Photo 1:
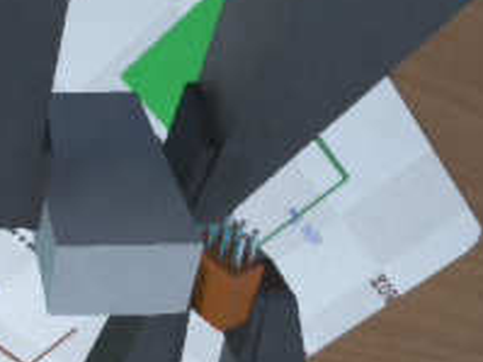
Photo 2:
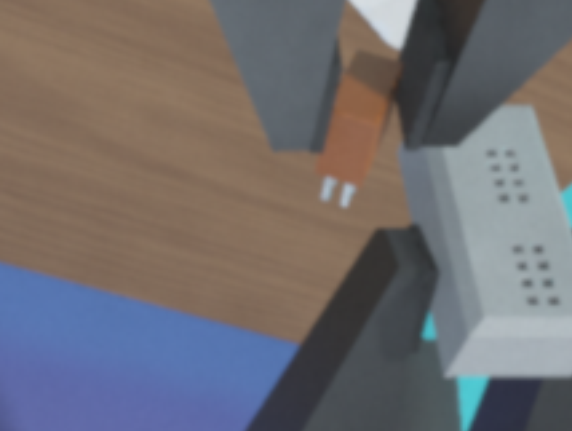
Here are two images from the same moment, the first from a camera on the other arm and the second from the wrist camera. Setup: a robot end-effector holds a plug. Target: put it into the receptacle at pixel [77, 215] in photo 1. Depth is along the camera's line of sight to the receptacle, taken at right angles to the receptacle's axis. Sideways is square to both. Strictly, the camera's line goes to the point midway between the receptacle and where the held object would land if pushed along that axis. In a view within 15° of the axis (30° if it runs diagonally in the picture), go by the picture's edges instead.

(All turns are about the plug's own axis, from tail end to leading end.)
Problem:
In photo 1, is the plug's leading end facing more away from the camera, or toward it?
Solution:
Toward
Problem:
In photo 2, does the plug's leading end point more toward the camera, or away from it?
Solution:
Away
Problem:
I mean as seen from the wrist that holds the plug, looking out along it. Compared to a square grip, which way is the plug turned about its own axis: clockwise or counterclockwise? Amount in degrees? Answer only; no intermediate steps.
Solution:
26.4° clockwise
